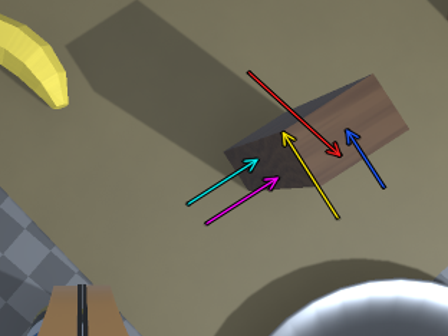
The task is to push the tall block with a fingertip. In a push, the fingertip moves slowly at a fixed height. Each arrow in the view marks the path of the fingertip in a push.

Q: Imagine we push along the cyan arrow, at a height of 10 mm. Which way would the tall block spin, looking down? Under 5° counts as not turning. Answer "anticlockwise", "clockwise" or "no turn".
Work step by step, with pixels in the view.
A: The push goes from (188, 203) to (256, 159).
In the view, it goes mostly right.
The center of mass is at (299, 142). Projected to the push's height, it's at (272, 150).
The push's line passes through the center of mass.
Pushing right, through the center of mass, slides it with almost no turn.
Answer: no turn
